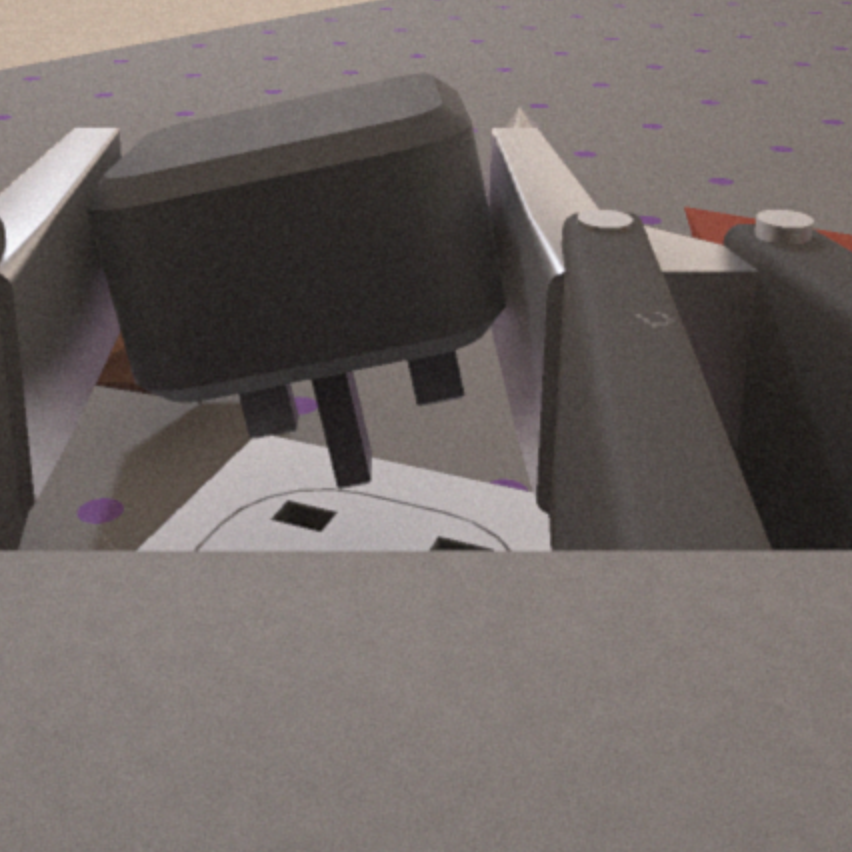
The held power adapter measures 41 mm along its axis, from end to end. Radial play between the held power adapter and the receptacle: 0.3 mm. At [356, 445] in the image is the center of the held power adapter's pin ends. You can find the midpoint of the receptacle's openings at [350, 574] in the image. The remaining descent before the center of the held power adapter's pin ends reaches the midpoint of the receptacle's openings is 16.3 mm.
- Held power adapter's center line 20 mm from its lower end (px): [320, 292]
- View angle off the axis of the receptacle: 55°
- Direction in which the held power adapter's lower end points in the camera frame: [0.21, 0.95, 0.24]
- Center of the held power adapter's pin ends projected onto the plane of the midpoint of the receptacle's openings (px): [356, 558]
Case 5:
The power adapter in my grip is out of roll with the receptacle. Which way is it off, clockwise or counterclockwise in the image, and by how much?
Counterclockwise, by 23°.
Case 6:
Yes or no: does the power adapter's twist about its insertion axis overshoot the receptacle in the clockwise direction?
No
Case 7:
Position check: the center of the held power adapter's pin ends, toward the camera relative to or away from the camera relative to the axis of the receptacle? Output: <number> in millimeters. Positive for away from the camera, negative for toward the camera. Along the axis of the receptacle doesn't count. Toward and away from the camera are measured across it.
3.3
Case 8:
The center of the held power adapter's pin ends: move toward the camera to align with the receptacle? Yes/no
Yes
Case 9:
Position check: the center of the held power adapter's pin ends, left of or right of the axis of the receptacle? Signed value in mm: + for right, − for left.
0.8
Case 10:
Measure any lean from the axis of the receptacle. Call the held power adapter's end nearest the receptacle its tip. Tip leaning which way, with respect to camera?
Toward the camera.
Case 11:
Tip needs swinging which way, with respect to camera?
Away from the camera.
